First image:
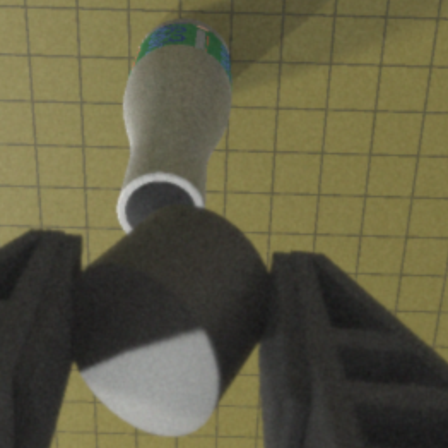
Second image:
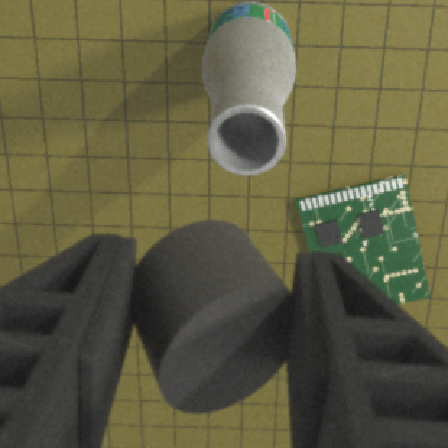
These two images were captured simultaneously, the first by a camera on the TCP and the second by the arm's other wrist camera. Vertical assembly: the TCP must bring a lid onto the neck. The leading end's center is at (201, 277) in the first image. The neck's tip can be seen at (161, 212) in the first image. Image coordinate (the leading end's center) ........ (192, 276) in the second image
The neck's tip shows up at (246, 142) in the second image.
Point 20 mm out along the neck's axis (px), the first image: (147, 298)
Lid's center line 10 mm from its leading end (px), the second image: (221, 327)
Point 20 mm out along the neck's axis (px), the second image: (244, 201)
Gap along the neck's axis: 26 mm
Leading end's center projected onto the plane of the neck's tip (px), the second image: (207, 182)
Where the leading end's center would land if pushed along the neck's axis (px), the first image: (206, 166)
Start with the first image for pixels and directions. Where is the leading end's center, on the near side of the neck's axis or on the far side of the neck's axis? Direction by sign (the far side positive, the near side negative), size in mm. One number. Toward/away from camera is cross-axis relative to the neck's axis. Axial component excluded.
-9
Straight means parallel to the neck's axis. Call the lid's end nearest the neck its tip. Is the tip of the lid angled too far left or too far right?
Too far right
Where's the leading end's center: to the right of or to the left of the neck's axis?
Right
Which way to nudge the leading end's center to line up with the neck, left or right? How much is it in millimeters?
7 mm left
